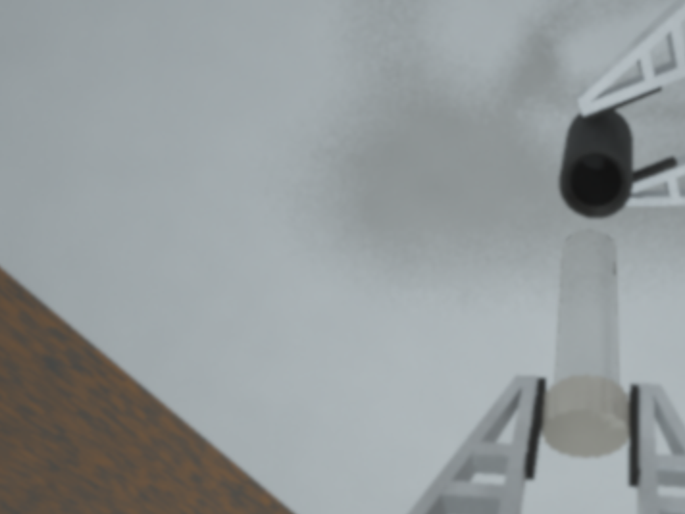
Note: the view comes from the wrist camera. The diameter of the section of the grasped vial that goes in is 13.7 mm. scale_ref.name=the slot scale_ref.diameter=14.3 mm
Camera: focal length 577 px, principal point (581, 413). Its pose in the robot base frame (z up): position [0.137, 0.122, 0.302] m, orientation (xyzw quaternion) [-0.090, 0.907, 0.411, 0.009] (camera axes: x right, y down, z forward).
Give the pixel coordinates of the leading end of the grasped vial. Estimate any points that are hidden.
(589, 250)

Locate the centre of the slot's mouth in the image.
(595, 184)

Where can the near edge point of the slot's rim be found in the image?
(597, 158)

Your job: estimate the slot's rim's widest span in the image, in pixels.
52 px

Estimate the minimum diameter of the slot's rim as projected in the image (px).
50 px

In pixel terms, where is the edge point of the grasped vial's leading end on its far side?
(587, 269)

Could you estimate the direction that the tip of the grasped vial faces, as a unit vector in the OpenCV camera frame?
[0.02, -0.81, 0.59]

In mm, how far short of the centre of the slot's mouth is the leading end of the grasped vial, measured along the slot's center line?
24.8 mm

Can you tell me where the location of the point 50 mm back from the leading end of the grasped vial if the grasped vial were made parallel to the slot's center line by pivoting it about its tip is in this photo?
(577, 395)

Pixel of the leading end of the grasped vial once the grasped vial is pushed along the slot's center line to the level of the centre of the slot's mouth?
(593, 200)

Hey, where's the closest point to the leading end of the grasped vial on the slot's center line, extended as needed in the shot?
(591, 233)

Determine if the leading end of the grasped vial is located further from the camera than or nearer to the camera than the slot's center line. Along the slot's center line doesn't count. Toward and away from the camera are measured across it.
further

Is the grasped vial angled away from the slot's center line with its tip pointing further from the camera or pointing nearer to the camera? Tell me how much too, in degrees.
nearer, 6°

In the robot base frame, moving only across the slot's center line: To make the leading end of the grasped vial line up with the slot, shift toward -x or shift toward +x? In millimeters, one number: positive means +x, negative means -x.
0.2

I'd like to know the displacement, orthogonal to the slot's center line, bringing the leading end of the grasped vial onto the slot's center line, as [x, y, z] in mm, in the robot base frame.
[0.2, -4.6, 0.0]

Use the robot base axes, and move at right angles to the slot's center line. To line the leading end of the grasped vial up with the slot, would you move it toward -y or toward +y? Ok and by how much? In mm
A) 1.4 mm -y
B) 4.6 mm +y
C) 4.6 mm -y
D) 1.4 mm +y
C

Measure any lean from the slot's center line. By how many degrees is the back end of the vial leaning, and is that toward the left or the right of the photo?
2°, toward the right.

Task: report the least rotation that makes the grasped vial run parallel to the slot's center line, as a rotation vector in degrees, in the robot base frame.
[6, 3, 0]

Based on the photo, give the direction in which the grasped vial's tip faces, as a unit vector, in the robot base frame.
[0.08, -0.09, -0.99]
